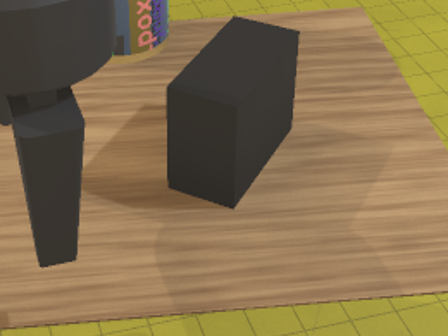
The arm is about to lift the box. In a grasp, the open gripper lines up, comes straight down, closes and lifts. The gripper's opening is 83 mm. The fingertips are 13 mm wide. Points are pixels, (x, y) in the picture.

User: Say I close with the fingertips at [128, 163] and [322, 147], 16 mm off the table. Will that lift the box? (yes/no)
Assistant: yes
